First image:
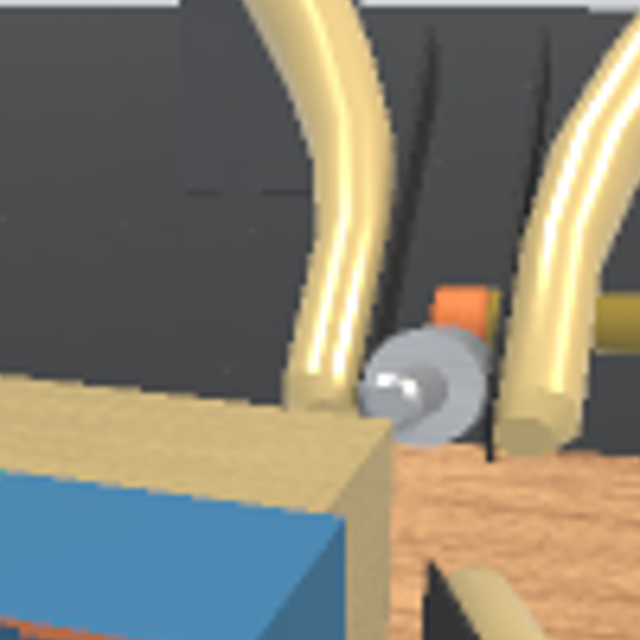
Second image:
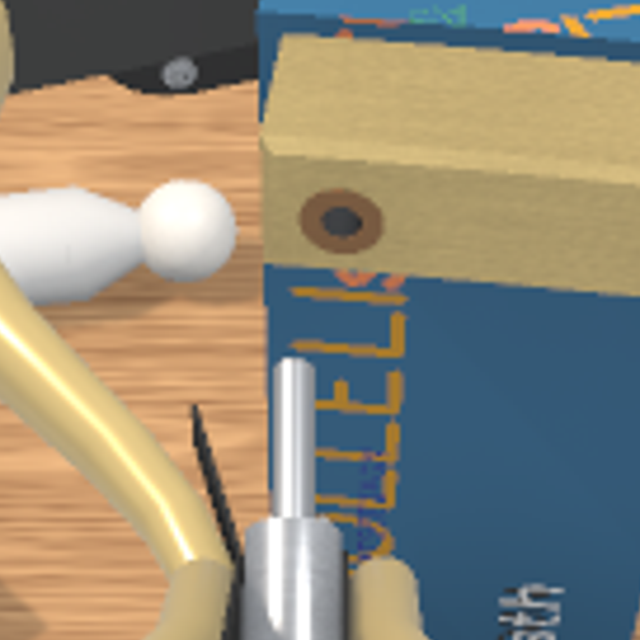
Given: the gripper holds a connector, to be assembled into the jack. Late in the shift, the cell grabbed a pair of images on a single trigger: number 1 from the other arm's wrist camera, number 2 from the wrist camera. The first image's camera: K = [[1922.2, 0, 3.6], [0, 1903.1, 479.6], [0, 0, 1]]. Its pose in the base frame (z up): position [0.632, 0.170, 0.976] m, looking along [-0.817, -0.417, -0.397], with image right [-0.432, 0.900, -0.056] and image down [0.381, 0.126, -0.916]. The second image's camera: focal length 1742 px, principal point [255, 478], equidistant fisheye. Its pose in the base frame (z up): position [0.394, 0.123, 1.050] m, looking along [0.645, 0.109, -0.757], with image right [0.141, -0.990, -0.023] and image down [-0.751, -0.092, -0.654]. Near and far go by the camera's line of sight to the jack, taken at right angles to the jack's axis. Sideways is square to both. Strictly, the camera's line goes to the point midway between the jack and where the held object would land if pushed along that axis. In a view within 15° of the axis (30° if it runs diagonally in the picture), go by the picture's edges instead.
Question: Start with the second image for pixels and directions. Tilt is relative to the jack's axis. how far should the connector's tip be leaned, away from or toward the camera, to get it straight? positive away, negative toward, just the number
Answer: +16°
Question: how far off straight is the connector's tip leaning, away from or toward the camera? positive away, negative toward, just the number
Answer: -16°
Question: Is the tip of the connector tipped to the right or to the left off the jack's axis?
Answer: Left
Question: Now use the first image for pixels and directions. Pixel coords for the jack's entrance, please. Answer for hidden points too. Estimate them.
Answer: [252, 525]
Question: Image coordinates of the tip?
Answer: [389, 404]
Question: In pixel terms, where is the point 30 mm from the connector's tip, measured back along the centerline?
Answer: [439, 380]
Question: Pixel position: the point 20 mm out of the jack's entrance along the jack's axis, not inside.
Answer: [349, 407]
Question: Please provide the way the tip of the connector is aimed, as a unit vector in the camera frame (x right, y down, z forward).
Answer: [-0.33, 0.11, -0.94]
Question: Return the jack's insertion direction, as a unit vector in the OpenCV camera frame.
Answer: [-0.43, 0.38, -0.82]
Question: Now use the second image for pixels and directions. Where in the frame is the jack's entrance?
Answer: [341, 222]
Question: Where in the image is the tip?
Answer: [294, 364]
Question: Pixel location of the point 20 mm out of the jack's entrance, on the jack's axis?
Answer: [319, 354]
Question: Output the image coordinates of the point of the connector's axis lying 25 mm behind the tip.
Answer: [292, 605]
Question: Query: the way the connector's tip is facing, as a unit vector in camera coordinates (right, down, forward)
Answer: [0.02, -0.92, 0.40]
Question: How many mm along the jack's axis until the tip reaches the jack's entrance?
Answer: 21.6 mm
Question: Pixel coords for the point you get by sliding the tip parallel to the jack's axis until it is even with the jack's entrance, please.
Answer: [319, 221]
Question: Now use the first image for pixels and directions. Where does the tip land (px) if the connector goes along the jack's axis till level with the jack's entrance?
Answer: [290, 532]
